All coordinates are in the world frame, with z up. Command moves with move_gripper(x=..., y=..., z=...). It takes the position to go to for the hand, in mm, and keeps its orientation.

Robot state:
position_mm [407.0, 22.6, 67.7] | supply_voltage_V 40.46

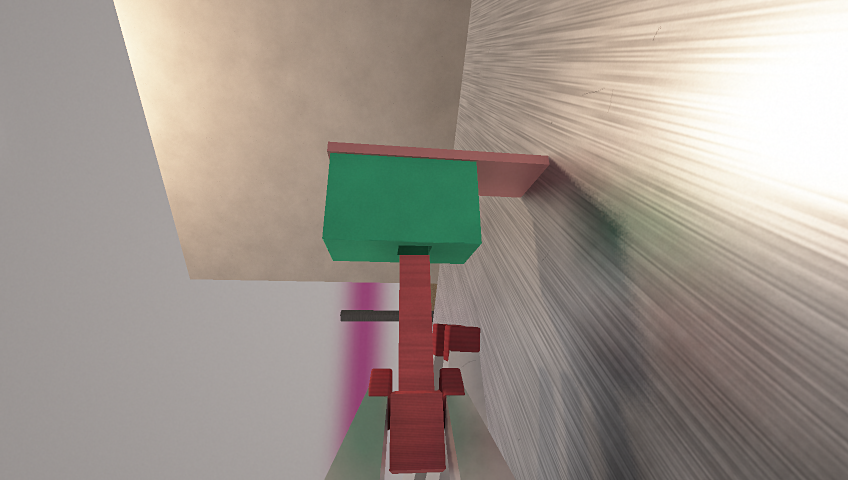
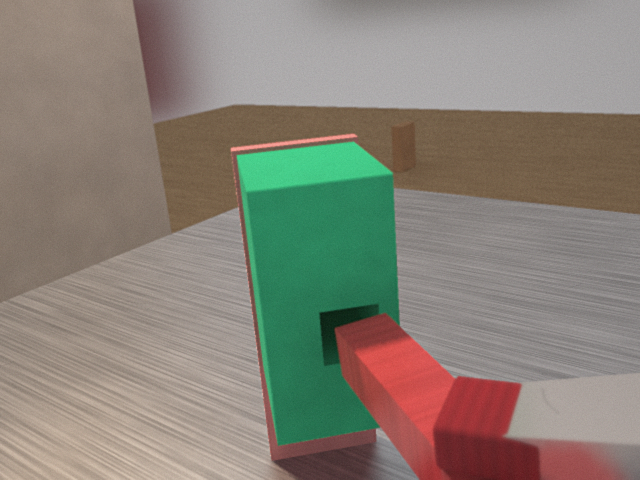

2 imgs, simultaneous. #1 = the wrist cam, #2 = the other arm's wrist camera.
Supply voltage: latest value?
40.46 V
